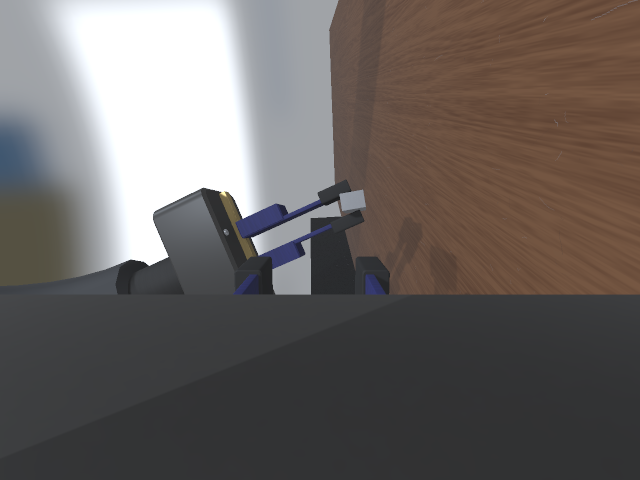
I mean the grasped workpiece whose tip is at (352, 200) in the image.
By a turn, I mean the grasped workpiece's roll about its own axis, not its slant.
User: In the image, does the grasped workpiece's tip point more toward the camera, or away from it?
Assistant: Toward
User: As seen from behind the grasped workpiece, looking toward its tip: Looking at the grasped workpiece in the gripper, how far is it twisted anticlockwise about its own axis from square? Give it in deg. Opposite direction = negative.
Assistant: 14
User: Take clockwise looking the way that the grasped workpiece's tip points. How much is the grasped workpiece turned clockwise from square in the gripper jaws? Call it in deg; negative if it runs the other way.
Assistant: -14
